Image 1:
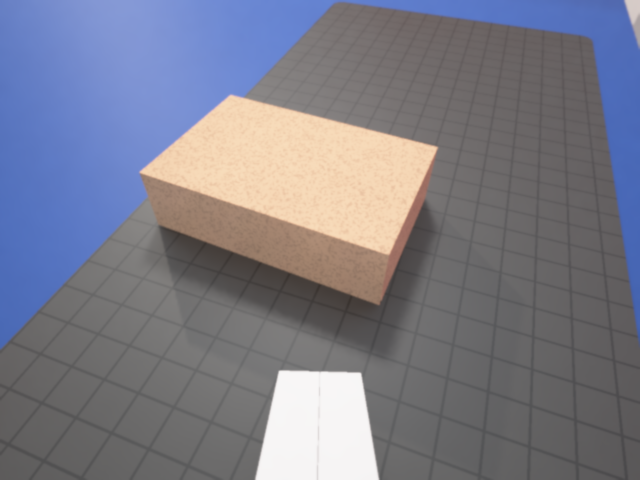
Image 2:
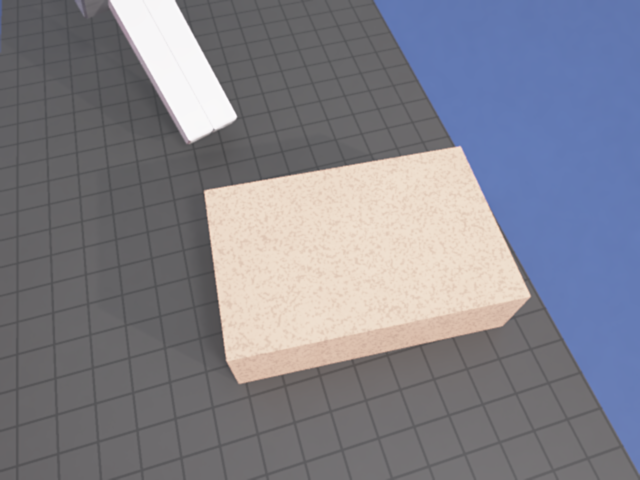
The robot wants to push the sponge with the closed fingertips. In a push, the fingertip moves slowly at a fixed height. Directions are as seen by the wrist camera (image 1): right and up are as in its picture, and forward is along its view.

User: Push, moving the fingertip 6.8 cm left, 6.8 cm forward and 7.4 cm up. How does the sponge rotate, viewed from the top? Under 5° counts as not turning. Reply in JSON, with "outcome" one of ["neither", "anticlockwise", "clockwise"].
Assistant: {"outcome": "clockwise"}

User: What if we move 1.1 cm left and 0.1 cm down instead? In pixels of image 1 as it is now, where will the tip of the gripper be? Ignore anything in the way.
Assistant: (284, 392)
